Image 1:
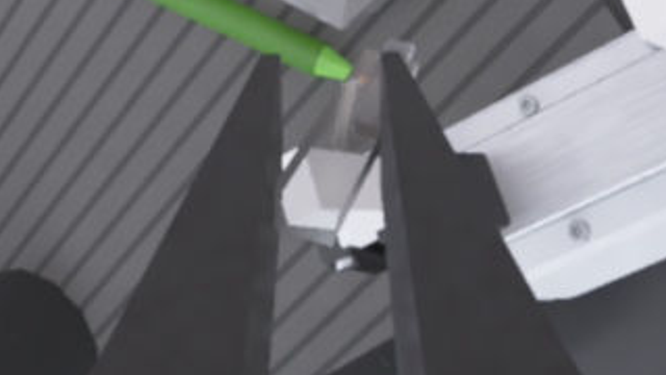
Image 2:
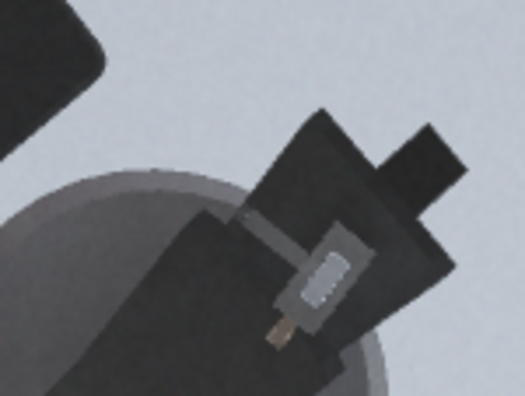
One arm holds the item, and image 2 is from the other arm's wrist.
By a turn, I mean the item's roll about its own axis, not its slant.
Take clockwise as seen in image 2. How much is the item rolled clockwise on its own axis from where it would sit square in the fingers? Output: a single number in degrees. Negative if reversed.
-10
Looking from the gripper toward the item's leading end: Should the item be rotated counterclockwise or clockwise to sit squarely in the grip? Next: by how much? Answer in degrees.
counterclockwise, 10°
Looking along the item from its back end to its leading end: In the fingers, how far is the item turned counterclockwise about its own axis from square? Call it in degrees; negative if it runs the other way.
-10
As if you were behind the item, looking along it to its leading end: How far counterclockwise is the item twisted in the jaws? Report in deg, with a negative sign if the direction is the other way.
-10
